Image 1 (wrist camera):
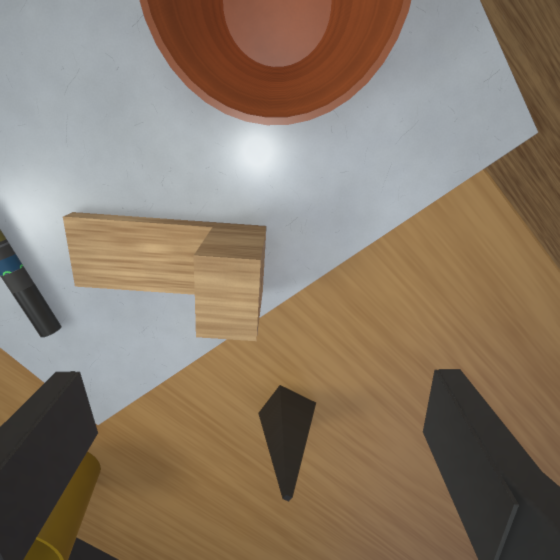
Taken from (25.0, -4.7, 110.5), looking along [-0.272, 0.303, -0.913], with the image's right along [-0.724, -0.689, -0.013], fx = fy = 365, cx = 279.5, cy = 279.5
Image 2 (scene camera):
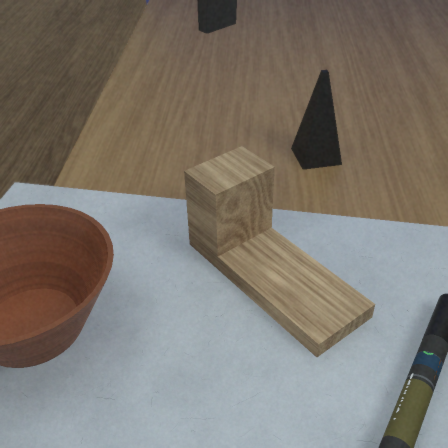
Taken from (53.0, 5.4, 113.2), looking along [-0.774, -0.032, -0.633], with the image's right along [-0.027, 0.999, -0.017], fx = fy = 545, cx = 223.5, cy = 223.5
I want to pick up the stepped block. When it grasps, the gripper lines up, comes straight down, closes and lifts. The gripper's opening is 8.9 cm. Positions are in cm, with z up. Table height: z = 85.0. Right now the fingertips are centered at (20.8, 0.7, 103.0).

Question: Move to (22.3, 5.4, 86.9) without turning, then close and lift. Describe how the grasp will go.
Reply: It's held firmly, and lifts cleanly.
